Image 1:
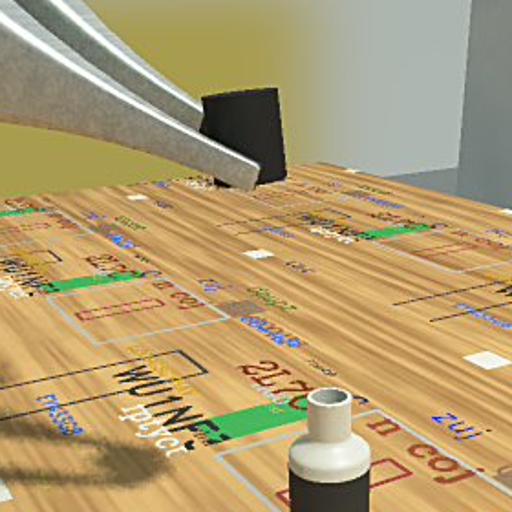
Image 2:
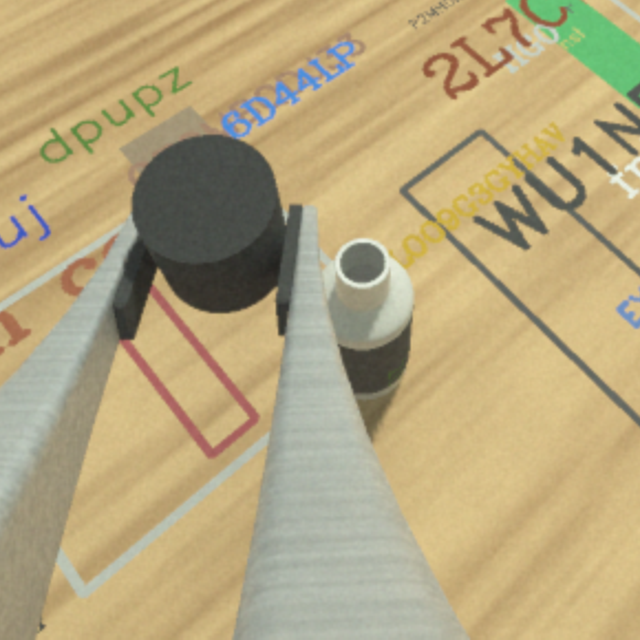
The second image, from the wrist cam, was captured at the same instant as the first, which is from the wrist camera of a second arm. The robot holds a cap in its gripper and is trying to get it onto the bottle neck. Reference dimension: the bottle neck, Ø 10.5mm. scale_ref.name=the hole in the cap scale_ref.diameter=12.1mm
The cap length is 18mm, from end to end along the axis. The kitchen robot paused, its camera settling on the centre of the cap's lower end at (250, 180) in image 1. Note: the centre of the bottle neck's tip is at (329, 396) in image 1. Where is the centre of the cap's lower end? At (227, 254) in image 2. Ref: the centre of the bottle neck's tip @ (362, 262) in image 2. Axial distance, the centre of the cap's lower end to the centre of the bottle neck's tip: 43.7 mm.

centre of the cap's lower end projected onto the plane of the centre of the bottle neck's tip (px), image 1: (260, 364)
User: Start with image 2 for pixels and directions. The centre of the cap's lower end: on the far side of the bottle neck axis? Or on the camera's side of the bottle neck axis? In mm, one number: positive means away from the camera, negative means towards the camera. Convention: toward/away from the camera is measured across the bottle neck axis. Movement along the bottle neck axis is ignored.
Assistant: -17.4
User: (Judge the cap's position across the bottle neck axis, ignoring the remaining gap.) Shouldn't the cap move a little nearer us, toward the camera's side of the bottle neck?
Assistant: No
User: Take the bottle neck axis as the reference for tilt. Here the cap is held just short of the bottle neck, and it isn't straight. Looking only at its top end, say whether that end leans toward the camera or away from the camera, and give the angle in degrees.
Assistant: Toward the camera, 5°
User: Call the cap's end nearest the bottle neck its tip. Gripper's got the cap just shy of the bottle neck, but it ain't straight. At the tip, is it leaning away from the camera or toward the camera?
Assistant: Away
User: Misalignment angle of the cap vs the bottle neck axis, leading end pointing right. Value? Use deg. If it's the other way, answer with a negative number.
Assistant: 1
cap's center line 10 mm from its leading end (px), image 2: (215, 223)
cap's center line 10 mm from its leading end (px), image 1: (244, 131)
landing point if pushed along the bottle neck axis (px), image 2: (261, 371)
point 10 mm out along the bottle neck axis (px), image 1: (329, 355)
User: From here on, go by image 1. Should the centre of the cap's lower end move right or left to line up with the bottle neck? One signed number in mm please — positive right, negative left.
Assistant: 16.7
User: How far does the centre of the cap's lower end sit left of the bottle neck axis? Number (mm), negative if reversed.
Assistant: 16.7
